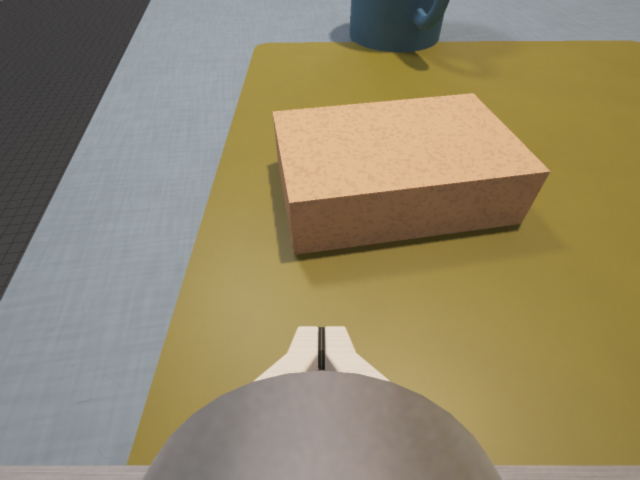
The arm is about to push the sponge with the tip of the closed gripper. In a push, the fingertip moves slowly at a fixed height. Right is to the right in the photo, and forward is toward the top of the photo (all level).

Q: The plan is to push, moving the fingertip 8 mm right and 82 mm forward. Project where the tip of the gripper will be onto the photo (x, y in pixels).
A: (337, 185)

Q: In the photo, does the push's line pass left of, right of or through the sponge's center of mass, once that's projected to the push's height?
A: Left of it

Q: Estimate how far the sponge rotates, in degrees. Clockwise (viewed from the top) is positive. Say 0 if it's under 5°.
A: 24
